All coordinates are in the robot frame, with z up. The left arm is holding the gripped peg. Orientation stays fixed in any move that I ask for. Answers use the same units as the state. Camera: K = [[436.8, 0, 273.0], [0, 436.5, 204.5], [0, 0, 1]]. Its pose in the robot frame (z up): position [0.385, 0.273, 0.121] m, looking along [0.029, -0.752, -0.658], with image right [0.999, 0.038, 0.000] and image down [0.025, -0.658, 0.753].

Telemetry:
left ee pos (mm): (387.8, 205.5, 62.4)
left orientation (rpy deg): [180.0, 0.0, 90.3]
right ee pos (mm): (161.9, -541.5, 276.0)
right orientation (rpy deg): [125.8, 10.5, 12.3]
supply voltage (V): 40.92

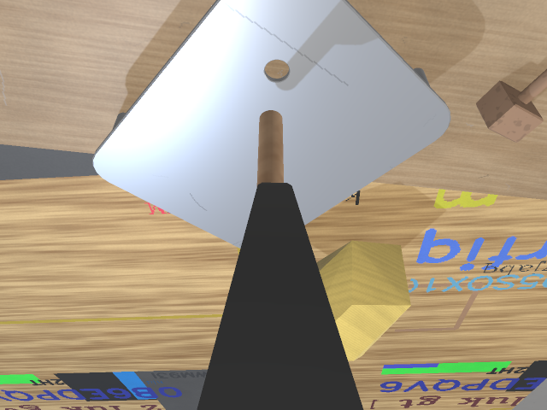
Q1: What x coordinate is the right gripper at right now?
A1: 161.9
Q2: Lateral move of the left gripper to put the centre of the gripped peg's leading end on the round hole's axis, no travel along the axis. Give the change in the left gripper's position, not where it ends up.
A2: (1.2, 7.8, 0.0)
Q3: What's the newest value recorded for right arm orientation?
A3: [125.8, 10.5, 12.3]
